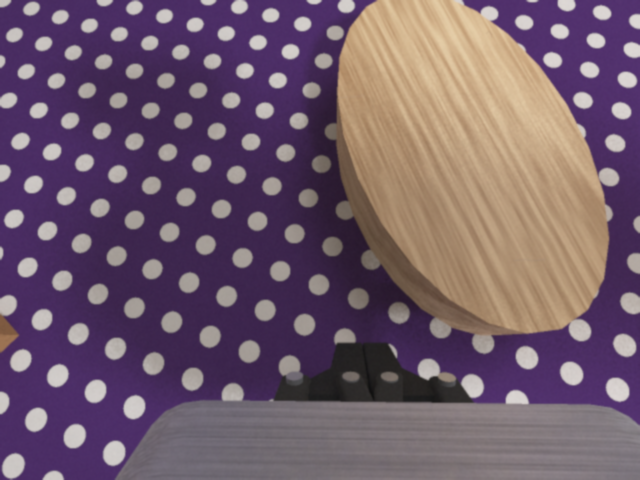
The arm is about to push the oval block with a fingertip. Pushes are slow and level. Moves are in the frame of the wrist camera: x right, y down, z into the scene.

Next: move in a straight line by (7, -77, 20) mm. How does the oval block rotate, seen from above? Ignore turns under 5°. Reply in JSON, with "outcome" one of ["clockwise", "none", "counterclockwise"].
{"outcome": "clockwise"}

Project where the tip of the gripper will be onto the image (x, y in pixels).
(373, 148)
